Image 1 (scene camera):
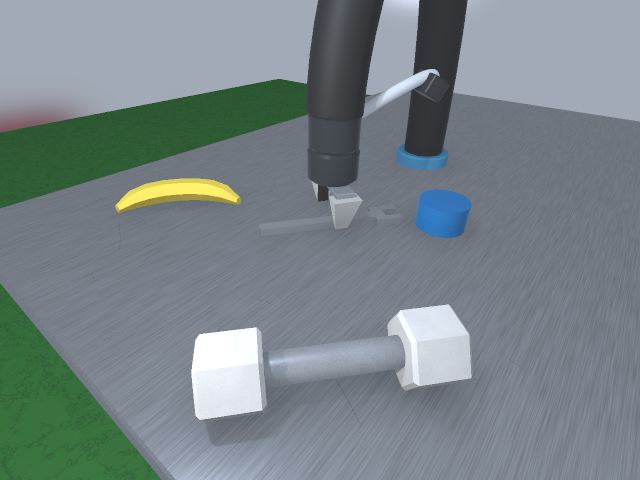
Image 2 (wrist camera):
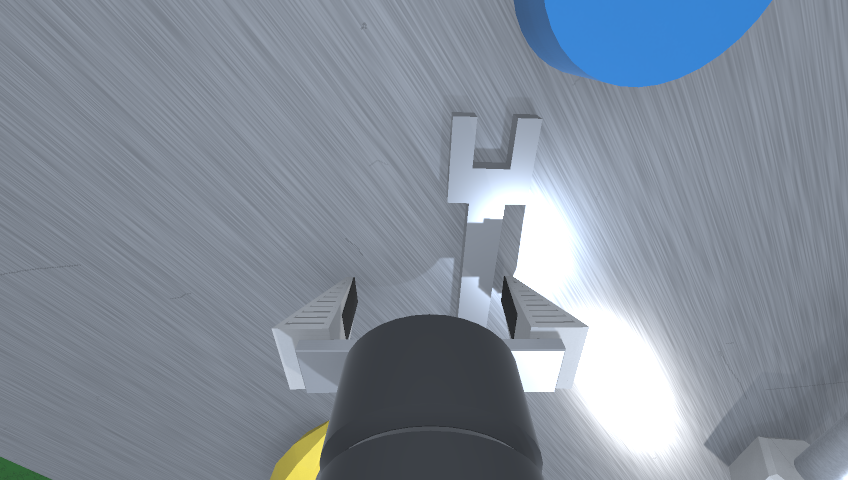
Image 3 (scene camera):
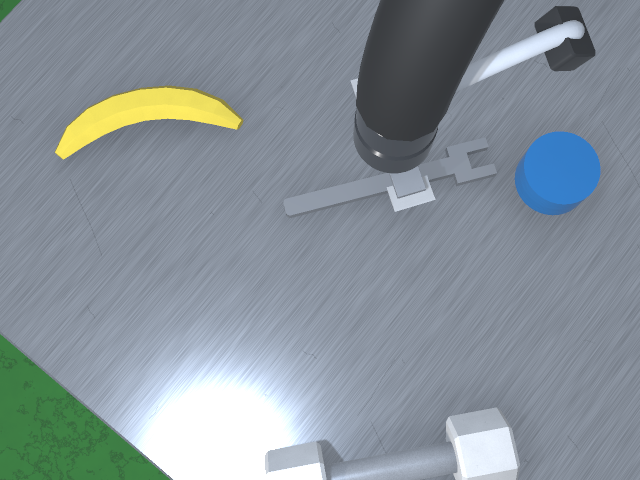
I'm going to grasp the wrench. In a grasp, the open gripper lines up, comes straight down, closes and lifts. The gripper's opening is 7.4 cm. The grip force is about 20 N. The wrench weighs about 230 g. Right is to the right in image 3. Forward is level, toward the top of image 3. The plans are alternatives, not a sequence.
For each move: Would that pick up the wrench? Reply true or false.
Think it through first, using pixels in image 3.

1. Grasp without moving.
Open fingertips: [375, 118] and [401, 196]
Their height above the table: 0.4 cm
Way in: clear.
The fingers overlap it by 0.5 cm from their tips.
Width at the pads: 1.5 cm
Once gripped, the pads press on it head-on.
Weight: about 230 g
Center of mass: [397, 180], 0.1 cm horizontally from the middle of where it's gripped
The pads can hold that.
Answer: true

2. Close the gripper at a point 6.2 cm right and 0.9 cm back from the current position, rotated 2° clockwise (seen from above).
Open fingertips: [447, 127] and [472, 206]
Their height above the table: 0.4 cm
Way in: clear.
The fingers overlap it by 0.5 cm from their tips.
Width at the pads: 3.3 cm
Once gripped, the pads press on it head-on.
Weight: about 230 g
Center of mass: [397, 180], 5.4 cm horizontally from the middle of where it's gripped
The pads can hold that.
Answer: true

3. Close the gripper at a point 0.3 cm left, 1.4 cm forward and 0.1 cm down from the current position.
Open fingertips: [371, 104] and [397, 181]
Their height above the table: 0.2 cm
Way in: a finger hits the wrench at [407, 177].
Answer: false

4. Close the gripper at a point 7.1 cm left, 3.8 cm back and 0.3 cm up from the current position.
Open fingertips: [293, 158] and [318, 238]
Their height above the table: 0.6 cm
Way in: clear.
The fingers overlap it by 0.3 cm from their tips.
Width at the pads: 1.5 cm
Once gripped, the pads press on it head-on.
Weight: about 230 g
Center of mass: [397, 180], 8.0 cm horizontally from the middle of where it's gripped
The pads can hold that.
Answer: true

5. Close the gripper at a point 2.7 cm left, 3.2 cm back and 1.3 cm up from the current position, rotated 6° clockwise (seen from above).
Open fingertips: [348, 146] and [367, 229]
Their height above the table: 1.7 cm
Way in: clear.
Between the pads: nothing. They close 0.8 cm short of it.
Answer: false

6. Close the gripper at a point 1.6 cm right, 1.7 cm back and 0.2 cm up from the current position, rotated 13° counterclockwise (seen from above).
Open fingertips: [385, 139] and [430, 210]
Their height above the table: 0.6 cm
Way in: clear.
The fingers overlap it by 0.3 cm from their tips.
Width at the pads: 1.9 cm
Once gripped, the pads press on it head-on.
Weight: about 230 g
Center of mass: [397, 180], 1.0 cm horizontally from the middle of where it's gripped
The pads can hold that.
Answer: true
